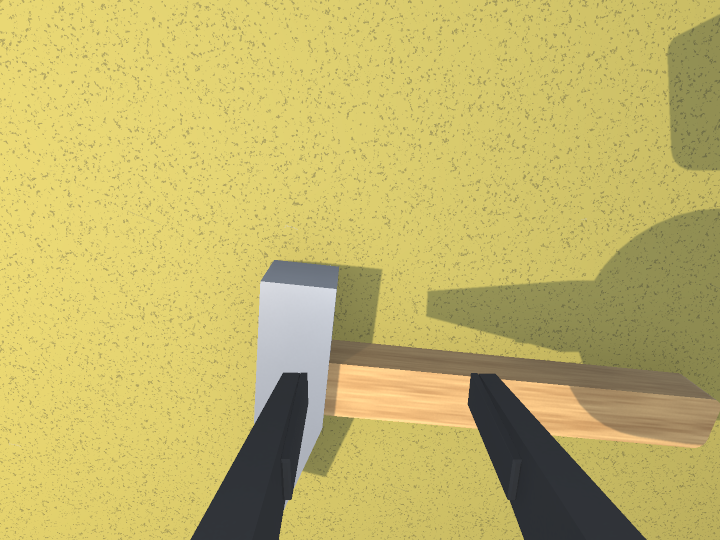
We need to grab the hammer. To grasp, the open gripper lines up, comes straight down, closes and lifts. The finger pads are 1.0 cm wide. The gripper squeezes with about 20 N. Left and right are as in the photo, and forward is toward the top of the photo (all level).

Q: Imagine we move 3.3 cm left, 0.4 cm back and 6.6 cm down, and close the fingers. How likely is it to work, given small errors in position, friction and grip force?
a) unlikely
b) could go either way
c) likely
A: c

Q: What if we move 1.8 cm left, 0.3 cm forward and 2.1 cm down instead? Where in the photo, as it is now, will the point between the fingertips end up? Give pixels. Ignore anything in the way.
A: (329, 342)

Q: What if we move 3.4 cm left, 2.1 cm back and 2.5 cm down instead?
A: (285, 400)
